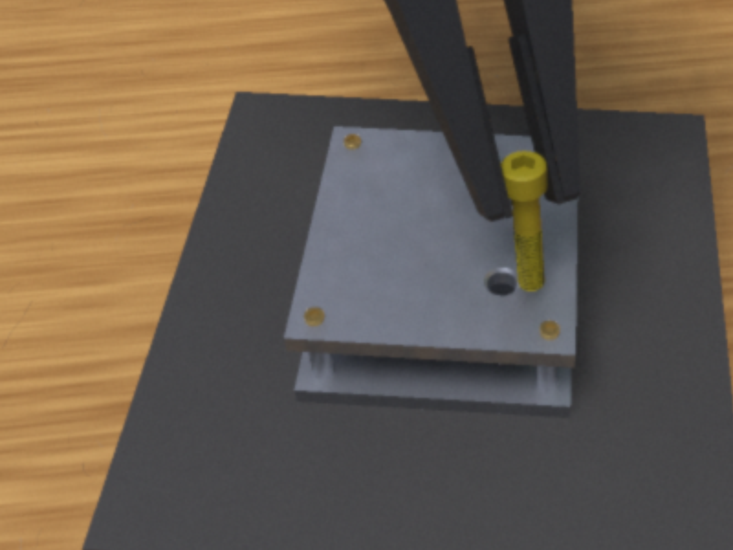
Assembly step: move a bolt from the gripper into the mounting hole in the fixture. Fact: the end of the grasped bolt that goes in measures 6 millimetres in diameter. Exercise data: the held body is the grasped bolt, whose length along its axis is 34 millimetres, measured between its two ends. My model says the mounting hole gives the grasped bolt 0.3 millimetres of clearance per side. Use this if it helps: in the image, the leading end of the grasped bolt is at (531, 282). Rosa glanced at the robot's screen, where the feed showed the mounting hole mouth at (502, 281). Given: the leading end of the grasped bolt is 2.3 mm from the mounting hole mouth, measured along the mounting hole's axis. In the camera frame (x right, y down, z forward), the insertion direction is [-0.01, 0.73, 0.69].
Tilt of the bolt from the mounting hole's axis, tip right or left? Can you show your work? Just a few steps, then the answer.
Tip at (531, 282)
30 mm back along its center line: (523, 177)
If it were straight, that would be at (536, 188)
The difference has a component of 12.7 px left
At about 5.02 px/mm, that's 12.7 / 5.02 = 2.5 mm
Its tail end leans asin(2.5 / 30) = 5° that way, so its tip points right
Answer: Right
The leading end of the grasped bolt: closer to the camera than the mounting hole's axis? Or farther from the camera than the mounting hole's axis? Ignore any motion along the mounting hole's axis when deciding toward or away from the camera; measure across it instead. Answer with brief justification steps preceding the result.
Tip at (531, 282), mounting hole at (502, 281)
Gap along the axis ≈ 2.3 mm
Pushed straight in, it lands at (531, 288)
Its miss has a component of 6.0 px closer to the camera
Scale that way ≈ 3.65 px/mm
Offset = 6.0 / 3.65 = 1.6 mm
Answer: Closer
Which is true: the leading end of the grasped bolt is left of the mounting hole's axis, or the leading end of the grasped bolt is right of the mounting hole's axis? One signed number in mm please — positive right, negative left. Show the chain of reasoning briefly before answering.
Tip at (531, 282), mounting hole at (502, 281)
Gap along the axis ≈ 2.3 mm
Pushed straight in, it lands at (531, 288)
Its miss has a component of 29.5 px right
Scale that way ≈ 4.58 px/mm
Offset = 29.5 / 4.58 = 6.4 mm
Answer: 6.4
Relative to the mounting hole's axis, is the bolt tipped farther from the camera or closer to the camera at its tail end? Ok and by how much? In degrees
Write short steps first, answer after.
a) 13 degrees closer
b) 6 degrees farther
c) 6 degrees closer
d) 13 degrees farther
If it were straight, the bolt would be seen about 38° from end-on
It's seen about 44° from end-on
Its tail end leans 44 - 38 = 6° farther from the camera, so its tip points closer to the camera
Answer: b
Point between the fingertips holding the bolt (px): (529, 208)
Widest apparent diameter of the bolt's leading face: 27 px
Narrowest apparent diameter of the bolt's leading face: 19 px
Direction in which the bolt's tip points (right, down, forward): [0.07, 0.79, 0.61]
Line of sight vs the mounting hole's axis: 38 degrees
